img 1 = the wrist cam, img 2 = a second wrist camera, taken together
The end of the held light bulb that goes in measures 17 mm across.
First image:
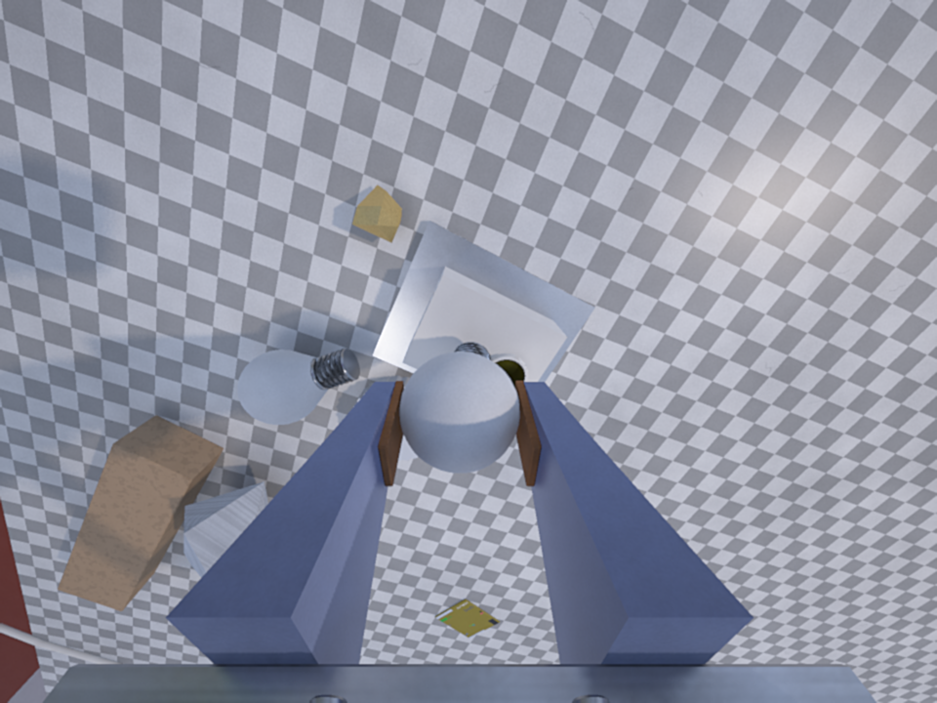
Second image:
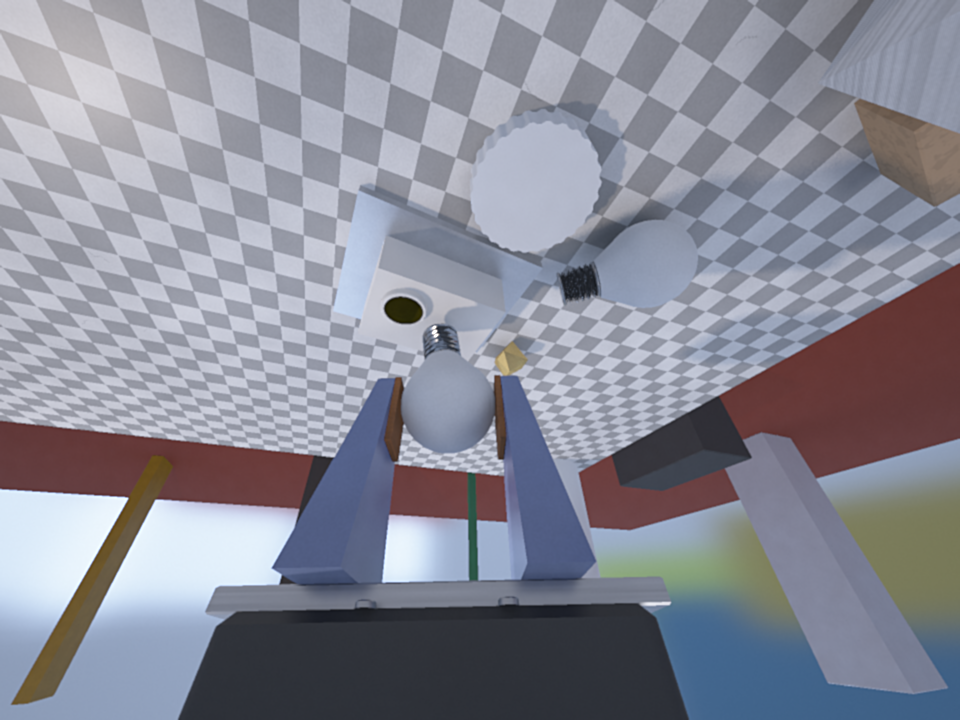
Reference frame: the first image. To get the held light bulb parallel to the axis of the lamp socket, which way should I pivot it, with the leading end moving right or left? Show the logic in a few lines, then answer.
Leading end at (471, 359)
50 mm back along its center line: (454, 432)
If it were straight, that would be at (476, 431)
The difference has a component of 22.1 px left
At about 3.48 px/mm, that's 22.1 / 3.48 = 6.4 mm
Its back end leans asin(6.4 / 50) = 7° that way, so its leading end points right
Final answer: Left

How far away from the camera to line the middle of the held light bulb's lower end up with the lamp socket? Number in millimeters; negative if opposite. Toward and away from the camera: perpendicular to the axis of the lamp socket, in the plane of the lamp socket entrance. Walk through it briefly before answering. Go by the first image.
The first image: leading end at (471, 359), lamp socket at (505, 377)
The second image: leading end at (440, 335), lamp socket at (403, 311)
Let g be the gap along the axis, d the offset away from the first image's camera, and s the offset to the right in the first image
s ≈ -13.2 mm
In the first image it looks -11.1 mm out along the axis: 0.48 g + 0.88 d + 0.08 s = -11.1
In the second image it looks 8.2 mm out along the axis: 0.71 g - 0.63 d + 0.32 s = 8.2
Solving: g = 5.0 mm, d = -14.1 mm
Final answer: 14.1

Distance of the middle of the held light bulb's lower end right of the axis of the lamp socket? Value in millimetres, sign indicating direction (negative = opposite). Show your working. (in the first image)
Leading end at (471, 359), lamp socket at (505, 377)
Gap along the axis ≈ 5.0 mm
Pushed straight in, it lands at (471, 354)
Its miss has a component of 29.8 px left
Scale that way ≈ 2.25 px/mm
Offset = 29.8 / 2.25 = 13.2 mm
Final answer: -13.2
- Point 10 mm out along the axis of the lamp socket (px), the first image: (508, 388)
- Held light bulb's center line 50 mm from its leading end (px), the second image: (451, 430)
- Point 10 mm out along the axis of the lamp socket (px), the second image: (401, 327)
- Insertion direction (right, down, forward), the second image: [-0.02, -0.80, 0.60]
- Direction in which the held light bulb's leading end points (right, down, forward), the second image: [-0.15, -0.78, 0.61]
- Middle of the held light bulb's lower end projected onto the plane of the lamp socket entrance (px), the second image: (440, 327)

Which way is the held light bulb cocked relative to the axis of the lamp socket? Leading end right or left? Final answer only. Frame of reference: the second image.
Left

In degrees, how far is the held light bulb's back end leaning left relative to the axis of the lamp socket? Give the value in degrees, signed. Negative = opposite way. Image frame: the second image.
-7
